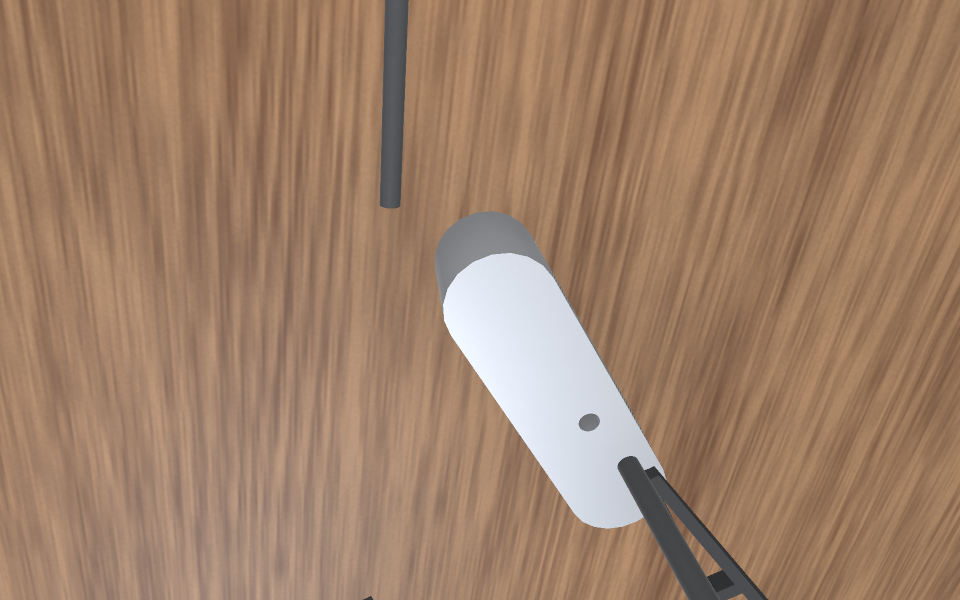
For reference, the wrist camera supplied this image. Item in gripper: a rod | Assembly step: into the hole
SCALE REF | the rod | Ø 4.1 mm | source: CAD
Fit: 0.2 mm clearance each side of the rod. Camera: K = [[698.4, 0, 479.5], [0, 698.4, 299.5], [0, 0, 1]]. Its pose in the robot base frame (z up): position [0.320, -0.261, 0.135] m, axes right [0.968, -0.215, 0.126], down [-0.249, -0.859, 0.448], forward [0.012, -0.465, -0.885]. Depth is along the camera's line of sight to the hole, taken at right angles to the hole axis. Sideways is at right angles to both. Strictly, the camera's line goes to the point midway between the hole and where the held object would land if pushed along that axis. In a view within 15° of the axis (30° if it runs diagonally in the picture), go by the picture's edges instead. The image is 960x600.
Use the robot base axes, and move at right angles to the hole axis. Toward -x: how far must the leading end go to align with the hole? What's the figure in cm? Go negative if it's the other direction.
0.30
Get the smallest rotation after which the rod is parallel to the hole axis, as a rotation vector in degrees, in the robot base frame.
[-4, -4, 0]
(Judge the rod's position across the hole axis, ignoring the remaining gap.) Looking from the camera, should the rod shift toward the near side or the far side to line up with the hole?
Far side
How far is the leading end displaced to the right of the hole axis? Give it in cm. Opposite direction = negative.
0.34
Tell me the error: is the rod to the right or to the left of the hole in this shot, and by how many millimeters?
To the right, 3.4 millimeters
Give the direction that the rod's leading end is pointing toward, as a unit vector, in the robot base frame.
[-0.07, 0.08, -0.99]
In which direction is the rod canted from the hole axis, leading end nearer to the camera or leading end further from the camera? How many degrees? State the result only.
nearer, 5.1°
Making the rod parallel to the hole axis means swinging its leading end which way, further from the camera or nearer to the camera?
further
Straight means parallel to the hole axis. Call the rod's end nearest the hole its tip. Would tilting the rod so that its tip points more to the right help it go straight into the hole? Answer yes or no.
yes
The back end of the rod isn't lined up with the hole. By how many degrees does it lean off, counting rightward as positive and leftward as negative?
+3.1°
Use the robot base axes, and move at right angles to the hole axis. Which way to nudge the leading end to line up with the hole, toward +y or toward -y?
-y
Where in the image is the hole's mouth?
(589, 422)
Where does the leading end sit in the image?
(627, 464)
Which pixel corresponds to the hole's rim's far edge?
(592, 430)
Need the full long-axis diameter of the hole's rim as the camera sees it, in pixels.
22 px
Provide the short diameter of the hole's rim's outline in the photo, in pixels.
17 px
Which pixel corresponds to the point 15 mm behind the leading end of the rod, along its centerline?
(663, 527)
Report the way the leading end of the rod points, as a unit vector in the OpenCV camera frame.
[-0.21, -0.49, 0.84]
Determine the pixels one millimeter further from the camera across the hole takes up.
3.8
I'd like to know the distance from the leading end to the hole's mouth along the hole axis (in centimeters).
1.68 cm
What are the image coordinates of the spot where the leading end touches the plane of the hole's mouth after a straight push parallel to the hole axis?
(602, 410)
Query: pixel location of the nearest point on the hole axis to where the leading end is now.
(613, 477)
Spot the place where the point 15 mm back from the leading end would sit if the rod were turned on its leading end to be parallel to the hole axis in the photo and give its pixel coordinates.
(656, 524)
